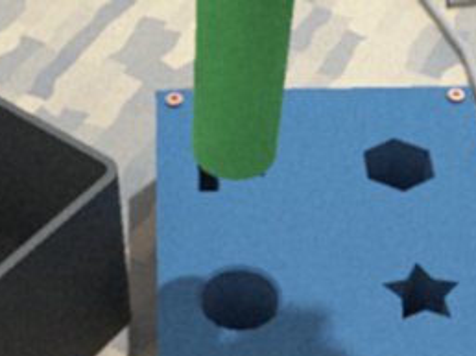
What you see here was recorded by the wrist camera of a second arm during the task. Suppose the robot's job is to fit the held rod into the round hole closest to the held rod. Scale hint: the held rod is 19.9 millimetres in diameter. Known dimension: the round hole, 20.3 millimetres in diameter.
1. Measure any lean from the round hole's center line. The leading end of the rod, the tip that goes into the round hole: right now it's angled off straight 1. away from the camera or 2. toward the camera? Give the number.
1

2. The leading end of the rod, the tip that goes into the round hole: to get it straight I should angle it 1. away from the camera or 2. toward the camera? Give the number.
2

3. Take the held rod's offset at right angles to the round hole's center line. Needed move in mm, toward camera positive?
13 mm

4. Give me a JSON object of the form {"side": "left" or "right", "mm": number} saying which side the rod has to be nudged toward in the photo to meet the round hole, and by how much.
{"side": "right", "mm": 2}

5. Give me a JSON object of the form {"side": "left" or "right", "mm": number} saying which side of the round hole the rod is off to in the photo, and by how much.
{"side": "left", "mm": 2}

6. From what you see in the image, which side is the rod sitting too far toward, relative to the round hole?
The left

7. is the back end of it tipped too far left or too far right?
right

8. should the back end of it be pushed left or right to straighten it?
left

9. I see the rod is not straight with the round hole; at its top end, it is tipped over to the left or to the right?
It is tipped to the right.
